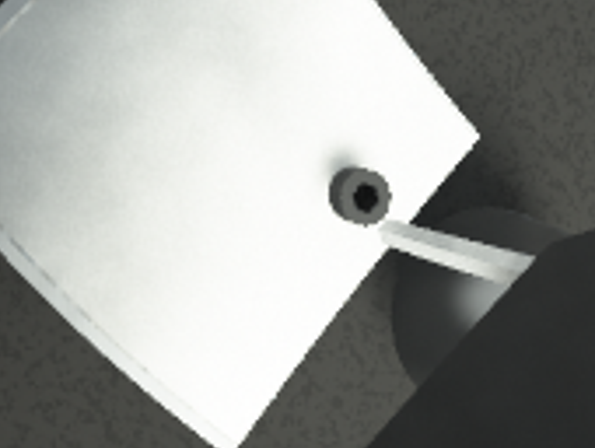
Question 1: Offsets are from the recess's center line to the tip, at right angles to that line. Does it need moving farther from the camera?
Yes.
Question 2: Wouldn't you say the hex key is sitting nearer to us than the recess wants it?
Yes
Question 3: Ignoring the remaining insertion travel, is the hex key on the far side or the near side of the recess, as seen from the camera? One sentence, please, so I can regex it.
It is on the near side.
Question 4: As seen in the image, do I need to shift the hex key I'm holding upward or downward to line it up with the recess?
upward
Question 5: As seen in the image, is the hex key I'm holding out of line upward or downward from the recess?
downward
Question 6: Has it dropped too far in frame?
Yes
